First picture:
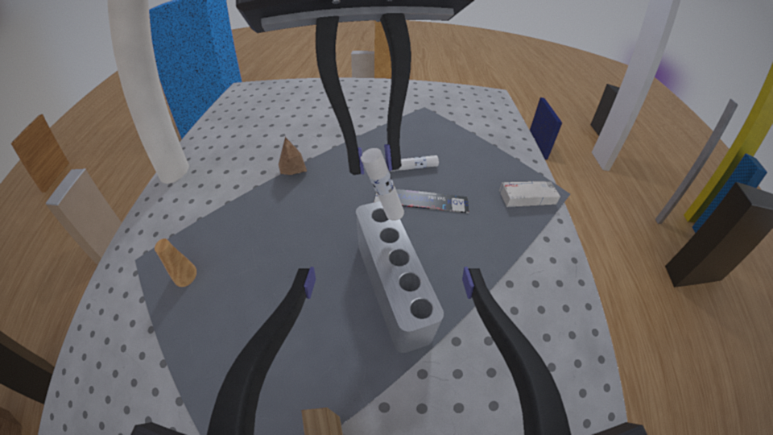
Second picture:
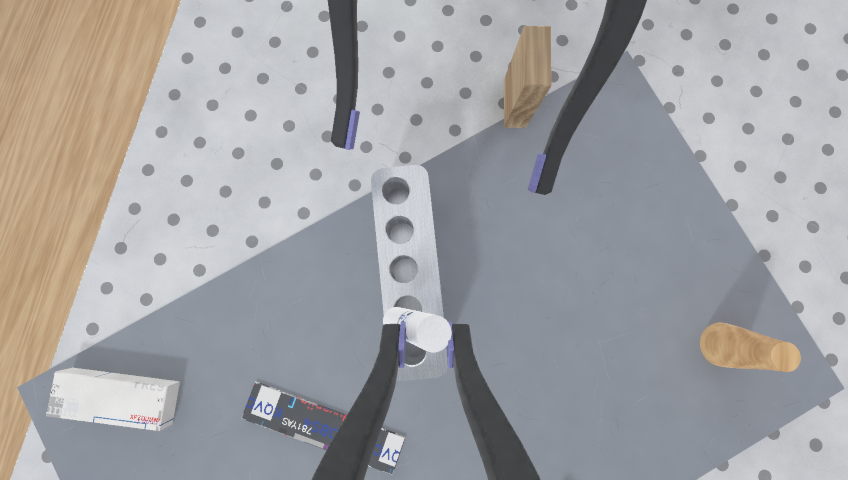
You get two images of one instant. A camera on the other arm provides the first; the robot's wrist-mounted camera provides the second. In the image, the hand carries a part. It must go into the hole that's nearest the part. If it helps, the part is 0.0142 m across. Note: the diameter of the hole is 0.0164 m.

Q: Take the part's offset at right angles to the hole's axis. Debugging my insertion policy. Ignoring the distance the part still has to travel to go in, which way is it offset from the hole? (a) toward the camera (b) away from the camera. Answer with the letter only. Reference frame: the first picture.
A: b
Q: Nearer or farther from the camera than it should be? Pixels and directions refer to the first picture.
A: farther
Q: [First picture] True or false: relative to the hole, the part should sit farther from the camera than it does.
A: False
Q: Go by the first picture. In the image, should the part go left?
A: Yes
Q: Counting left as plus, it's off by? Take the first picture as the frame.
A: -4 mm
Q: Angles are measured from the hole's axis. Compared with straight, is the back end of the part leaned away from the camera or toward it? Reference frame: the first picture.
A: Toward the camera
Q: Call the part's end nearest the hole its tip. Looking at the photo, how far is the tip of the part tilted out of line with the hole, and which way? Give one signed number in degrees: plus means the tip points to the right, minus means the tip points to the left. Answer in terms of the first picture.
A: 17°
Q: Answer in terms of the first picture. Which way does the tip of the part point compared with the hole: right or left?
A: Right
